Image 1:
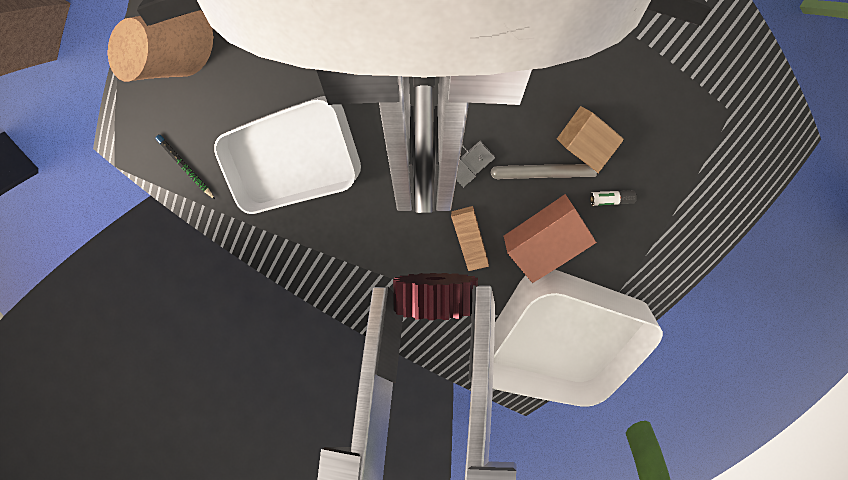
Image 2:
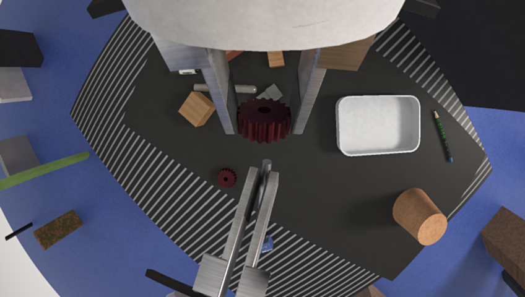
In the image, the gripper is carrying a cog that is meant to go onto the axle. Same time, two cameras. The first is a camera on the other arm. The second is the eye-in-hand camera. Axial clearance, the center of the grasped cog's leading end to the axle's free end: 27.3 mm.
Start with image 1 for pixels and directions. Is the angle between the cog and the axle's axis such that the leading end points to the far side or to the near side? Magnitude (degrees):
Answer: 7° to the far side
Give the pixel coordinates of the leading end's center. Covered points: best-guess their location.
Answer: x=435, y=278
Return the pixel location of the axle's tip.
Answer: x=423, y=211
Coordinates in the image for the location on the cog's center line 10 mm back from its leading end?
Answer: x=435, y=302
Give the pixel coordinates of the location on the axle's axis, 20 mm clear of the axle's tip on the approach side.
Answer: x=423, y=260
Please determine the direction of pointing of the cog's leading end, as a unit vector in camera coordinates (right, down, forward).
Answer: [-0.01, -1.00, -0.04]
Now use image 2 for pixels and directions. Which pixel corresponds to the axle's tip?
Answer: x=267, y=161
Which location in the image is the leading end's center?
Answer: x=263, y=127
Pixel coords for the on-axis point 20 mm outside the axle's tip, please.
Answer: x=269, y=137
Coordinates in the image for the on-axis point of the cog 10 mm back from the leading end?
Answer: x=264, y=114
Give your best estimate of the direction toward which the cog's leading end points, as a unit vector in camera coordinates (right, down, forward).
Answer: [-0.04, 0.77, 0.63]
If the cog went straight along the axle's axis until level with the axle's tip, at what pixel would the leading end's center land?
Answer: x=260, y=161
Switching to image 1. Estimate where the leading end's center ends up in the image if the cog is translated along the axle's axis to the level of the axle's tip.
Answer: x=436, y=212
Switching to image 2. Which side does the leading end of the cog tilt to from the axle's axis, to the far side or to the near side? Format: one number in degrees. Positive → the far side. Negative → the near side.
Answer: 7
